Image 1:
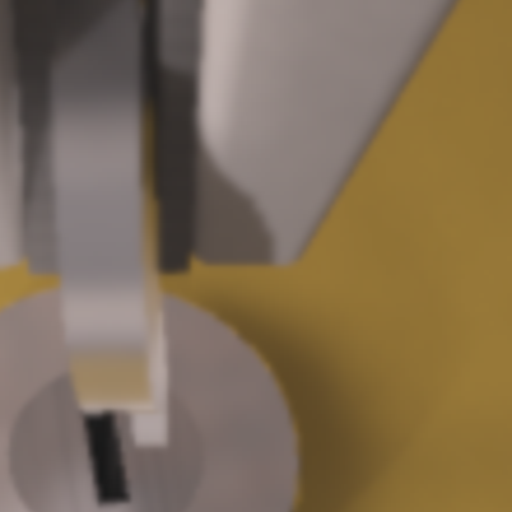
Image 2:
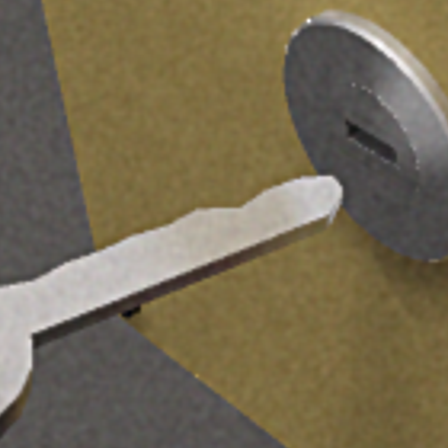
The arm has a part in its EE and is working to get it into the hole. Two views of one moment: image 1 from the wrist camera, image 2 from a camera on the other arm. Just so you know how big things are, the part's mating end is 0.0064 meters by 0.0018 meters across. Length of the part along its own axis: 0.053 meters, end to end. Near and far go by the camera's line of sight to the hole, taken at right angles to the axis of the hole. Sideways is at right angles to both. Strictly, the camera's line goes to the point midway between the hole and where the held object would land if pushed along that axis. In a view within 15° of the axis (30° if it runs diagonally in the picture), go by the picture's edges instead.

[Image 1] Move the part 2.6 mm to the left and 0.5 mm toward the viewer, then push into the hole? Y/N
No. Tilt the part's tail end 4.8° to the right and 9.8° away from the viewer, pivoting on its tip. Twist it 9.0° anticlockwise, as seen from its tail end. Then make that move, and slide it straight in.

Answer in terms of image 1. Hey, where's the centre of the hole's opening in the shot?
(105, 456)

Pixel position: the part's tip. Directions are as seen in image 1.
(152, 424)

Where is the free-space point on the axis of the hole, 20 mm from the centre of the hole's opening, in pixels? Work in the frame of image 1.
(123, 304)

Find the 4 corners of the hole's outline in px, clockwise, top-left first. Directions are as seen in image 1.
(81, 410), (114, 406), (130, 502), (97, 506)

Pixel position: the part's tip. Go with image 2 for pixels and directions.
(336, 189)

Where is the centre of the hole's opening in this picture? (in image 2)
(371, 143)

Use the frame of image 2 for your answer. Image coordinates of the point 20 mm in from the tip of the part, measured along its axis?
(141, 266)

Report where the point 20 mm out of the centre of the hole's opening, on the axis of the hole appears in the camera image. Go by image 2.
(201, 256)

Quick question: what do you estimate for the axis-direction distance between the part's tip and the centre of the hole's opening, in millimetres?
4.5

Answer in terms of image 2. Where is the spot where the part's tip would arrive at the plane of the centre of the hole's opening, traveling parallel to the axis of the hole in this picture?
(372, 164)

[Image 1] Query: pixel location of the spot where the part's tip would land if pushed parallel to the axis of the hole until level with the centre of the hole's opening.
(147, 454)
